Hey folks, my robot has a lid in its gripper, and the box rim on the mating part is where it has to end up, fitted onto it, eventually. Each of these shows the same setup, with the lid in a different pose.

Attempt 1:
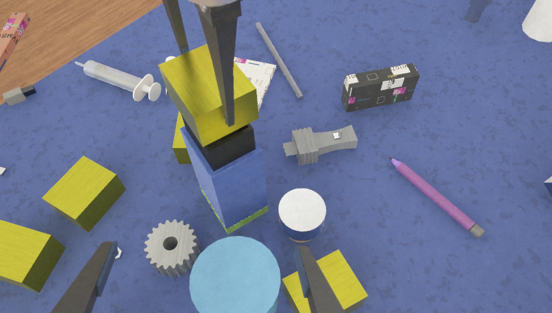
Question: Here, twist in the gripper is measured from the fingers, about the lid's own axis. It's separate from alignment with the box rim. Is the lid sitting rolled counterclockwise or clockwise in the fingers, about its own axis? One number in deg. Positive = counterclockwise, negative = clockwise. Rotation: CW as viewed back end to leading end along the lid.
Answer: 0

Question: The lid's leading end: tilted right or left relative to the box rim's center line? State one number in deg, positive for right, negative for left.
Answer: 0

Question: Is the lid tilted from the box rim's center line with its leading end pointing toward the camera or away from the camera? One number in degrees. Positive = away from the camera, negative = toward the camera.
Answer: 0
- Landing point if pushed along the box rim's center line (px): (215, 117)
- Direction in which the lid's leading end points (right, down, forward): [0.03, 0.55, 0.83]

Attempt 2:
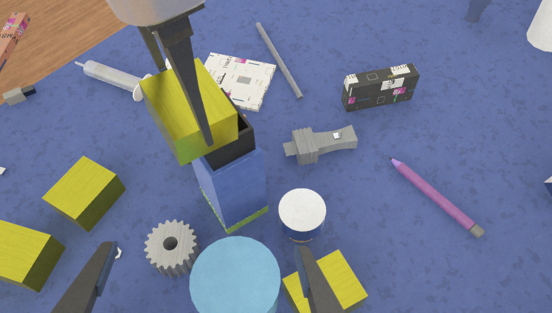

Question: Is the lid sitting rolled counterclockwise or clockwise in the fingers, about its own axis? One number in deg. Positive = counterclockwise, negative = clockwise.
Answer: 0

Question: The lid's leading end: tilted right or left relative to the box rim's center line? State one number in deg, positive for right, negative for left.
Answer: -4

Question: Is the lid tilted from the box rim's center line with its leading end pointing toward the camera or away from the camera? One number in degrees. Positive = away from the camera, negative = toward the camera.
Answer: 3
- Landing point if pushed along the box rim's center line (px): (193, 129)
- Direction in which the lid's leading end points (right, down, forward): [-0.05, 0.52, 0.85]

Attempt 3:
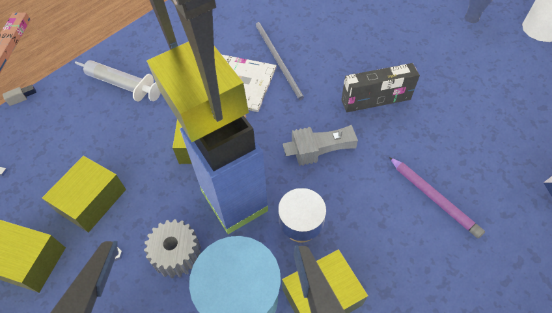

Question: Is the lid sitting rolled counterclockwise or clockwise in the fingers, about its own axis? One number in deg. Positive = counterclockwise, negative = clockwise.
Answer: 0

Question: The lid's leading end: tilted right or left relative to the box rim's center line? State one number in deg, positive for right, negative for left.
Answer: 2

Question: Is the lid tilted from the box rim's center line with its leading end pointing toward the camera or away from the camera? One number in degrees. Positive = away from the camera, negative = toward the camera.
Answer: 0
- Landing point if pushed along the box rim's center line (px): (206, 116)
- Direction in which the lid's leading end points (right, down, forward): [0.07, 0.54, 0.84]

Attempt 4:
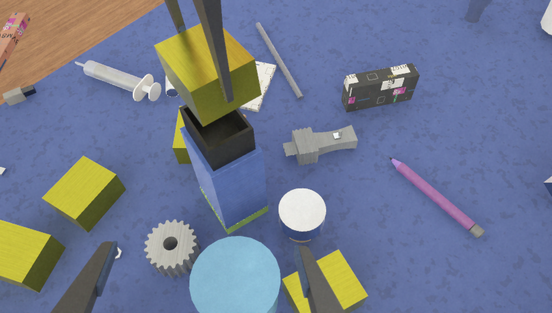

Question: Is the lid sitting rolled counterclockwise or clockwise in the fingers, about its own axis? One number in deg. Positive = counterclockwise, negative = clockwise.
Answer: 1

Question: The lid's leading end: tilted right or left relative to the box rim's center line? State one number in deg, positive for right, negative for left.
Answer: 4

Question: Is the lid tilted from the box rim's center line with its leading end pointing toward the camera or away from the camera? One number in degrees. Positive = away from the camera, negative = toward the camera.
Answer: -5
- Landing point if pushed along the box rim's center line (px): (219, 115)
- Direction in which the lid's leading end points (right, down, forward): [0.12, 0.60, 0.79]

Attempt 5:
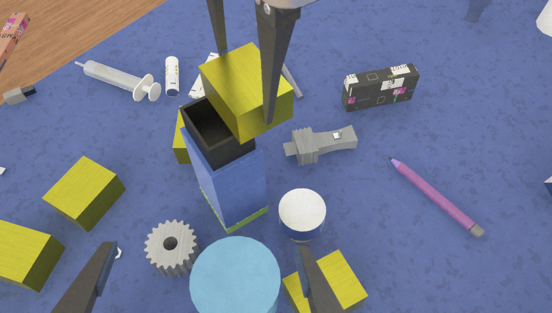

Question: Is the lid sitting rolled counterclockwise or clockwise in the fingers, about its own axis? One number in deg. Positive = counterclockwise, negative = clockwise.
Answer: 0

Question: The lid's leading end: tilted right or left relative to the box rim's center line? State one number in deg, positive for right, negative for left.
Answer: 0

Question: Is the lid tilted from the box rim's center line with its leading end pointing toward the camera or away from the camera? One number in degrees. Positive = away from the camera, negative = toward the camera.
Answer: 0
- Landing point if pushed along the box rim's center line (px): (248, 107)
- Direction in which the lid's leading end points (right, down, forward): [0.03, 0.55, 0.83]

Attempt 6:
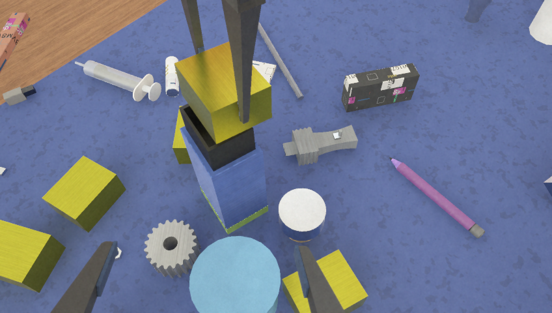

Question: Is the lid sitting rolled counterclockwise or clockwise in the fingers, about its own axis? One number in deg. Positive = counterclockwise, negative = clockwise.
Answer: 0

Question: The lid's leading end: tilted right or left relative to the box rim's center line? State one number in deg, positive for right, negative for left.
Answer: -2

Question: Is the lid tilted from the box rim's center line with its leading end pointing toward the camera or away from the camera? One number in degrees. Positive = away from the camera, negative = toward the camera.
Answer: -3
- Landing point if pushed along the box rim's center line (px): (227, 115)
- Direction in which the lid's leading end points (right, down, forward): [0.01, 0.60, 0.80]

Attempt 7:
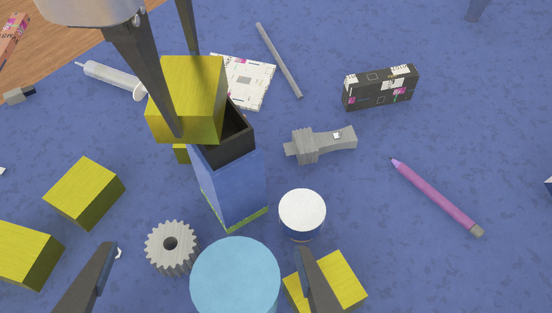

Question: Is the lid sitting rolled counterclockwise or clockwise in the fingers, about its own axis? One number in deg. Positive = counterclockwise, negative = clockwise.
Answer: 3

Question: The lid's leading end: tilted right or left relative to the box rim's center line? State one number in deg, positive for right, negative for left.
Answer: 0

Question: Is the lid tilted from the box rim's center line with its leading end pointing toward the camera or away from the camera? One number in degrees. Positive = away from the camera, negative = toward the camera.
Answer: -1
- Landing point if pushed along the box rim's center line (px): (195, 118)
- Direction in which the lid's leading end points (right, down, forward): [0.04, 0.57, 0.82]
